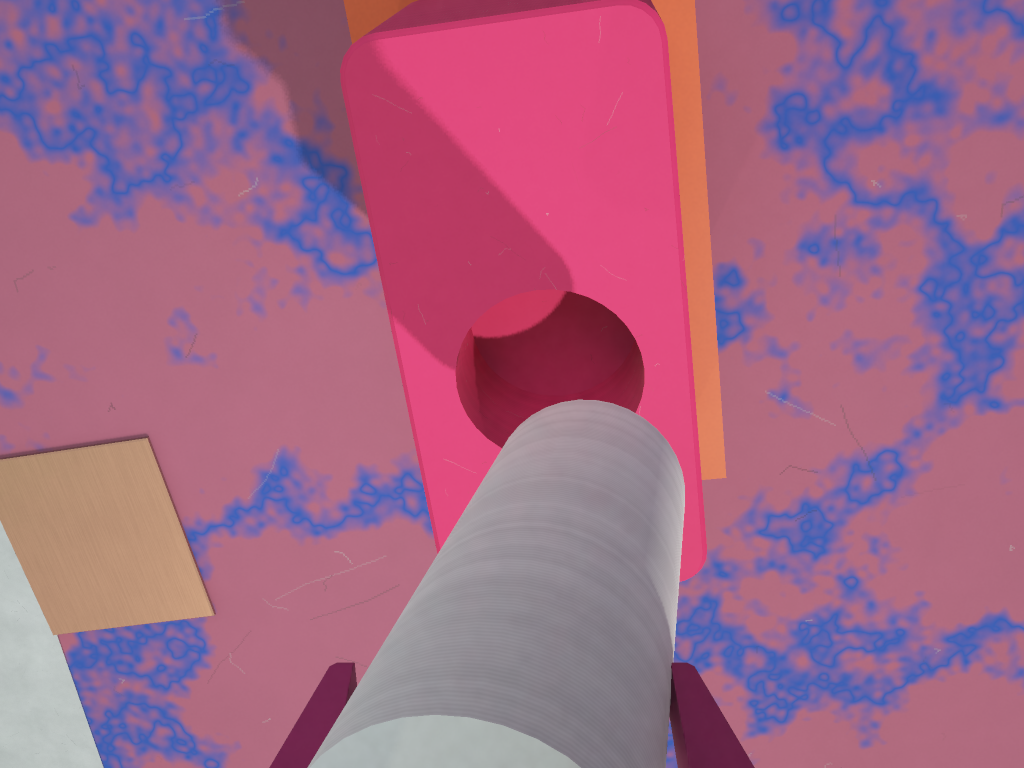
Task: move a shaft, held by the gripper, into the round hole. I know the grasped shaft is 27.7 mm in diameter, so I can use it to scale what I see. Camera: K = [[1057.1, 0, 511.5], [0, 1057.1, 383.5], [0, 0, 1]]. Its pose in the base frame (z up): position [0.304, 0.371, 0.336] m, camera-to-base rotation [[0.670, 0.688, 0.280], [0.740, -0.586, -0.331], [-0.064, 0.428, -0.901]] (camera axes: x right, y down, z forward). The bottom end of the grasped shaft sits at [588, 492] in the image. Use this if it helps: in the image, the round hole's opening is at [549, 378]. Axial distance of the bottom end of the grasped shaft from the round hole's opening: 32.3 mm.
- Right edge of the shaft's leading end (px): [684, 500]
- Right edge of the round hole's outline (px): [644, 381]
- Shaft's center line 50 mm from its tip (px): [530, 669]
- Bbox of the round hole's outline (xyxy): [455, 289, 644, 460]
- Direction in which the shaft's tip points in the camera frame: [0.18, -0.25, 0.95]
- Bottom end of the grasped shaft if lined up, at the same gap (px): [542, 473]
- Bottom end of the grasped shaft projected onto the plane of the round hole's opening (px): [587, 394]

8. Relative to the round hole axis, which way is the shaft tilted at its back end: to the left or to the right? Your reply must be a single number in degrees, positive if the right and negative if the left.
-7.0

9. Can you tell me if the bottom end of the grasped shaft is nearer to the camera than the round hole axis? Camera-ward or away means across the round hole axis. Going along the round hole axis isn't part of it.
No

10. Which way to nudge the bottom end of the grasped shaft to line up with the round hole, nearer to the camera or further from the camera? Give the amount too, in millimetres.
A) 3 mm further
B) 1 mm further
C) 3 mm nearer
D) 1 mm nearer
C

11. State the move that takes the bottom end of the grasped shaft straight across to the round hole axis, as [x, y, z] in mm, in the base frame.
[-6.5, -3.0, 0.0]

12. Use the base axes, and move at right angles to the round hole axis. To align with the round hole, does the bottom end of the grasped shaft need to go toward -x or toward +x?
-x

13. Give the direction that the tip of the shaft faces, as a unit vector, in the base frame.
[0.21, -0.03, -0.98]

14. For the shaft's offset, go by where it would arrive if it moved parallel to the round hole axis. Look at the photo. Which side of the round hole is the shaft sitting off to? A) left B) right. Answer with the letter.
B

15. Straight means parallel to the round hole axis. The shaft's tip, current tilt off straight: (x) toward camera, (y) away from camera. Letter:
y

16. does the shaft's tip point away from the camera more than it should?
yes
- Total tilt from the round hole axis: 12.4 degrees
